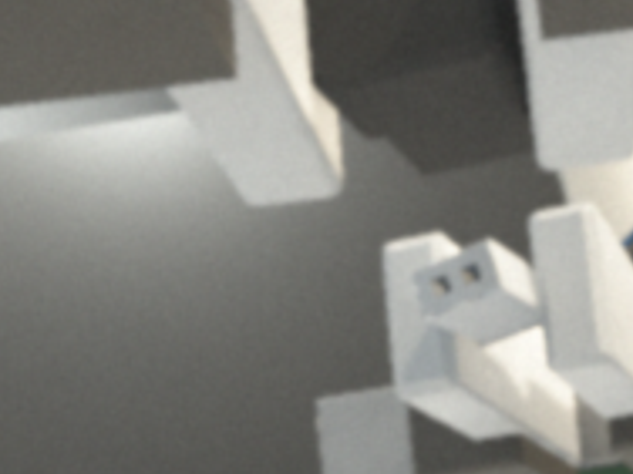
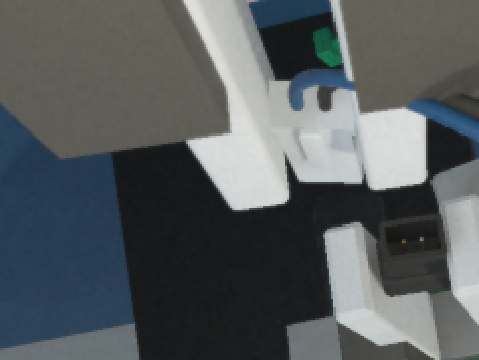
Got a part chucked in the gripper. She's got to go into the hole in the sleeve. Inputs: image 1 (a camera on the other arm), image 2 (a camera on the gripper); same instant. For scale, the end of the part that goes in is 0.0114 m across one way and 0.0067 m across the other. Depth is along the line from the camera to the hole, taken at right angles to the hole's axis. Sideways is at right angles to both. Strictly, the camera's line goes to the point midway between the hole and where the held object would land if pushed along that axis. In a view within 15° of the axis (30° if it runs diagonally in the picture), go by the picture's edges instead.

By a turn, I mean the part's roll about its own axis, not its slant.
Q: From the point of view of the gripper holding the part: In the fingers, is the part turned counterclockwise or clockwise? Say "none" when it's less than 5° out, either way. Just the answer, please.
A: clockwise
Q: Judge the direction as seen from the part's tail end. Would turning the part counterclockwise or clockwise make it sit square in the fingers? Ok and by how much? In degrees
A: 10° counterclockwise
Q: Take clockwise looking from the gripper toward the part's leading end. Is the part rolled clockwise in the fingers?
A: yes
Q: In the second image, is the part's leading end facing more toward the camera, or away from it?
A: away
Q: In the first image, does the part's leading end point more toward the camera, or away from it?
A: toward
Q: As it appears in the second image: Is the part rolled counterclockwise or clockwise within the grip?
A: clockwise
